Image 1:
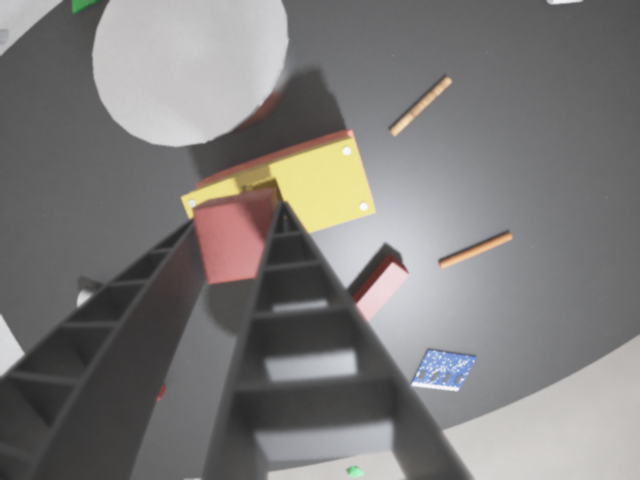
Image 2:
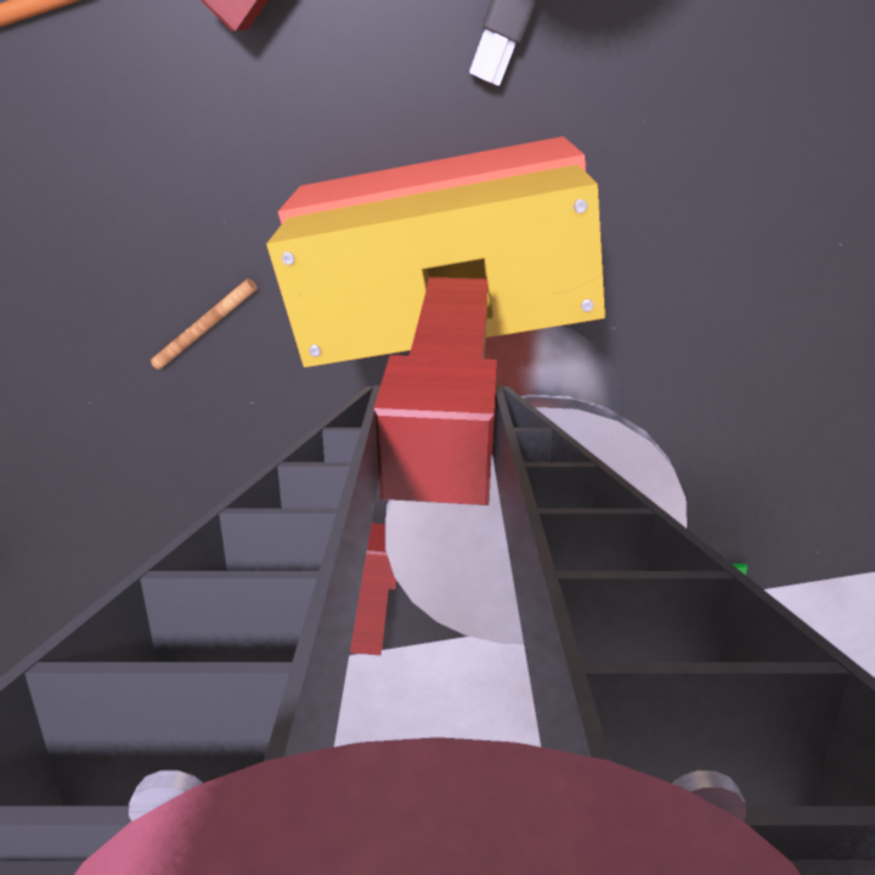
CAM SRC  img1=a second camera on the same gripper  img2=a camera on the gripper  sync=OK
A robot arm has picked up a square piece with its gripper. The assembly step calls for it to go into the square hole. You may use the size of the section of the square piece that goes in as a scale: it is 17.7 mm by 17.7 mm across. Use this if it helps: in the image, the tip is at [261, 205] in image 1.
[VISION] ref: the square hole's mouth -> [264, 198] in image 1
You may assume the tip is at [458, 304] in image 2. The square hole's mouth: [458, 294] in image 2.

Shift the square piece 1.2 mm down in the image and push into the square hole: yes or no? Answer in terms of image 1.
No. That move goes the wrong way. Swing the square piece's rear end 5° left and 6° down in the image, pivoting on its tip. Roll it 10° counterclockwise, as seen from its rear end. Move the square piece 1.2 mm up in the image. Then slide it straight in.
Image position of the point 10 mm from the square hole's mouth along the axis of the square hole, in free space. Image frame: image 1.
[261, 202]
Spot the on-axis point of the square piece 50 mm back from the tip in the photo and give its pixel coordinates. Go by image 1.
[248, 223]
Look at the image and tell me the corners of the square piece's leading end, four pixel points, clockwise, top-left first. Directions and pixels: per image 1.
[244, 193], [273, 188], [278, 218], [249, 222]
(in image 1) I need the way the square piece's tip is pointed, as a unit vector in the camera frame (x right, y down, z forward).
[-0.07, -0.21, 0.98]
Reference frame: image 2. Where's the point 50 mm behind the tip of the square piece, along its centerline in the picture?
[445, 389]
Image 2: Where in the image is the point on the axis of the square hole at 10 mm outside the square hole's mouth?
[459, 304]
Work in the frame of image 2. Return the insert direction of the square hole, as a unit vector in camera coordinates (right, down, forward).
[0.00, -0.51, 0.86]
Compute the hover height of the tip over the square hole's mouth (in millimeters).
12.8 mm
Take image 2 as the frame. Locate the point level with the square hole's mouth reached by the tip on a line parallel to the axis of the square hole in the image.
[457, 290]
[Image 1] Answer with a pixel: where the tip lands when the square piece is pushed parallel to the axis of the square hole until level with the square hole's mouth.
[264, 200]
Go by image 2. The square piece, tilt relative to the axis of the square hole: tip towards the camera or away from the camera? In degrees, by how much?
towards, 4°
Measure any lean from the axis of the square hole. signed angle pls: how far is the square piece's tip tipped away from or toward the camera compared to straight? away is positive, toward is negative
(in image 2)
-4°
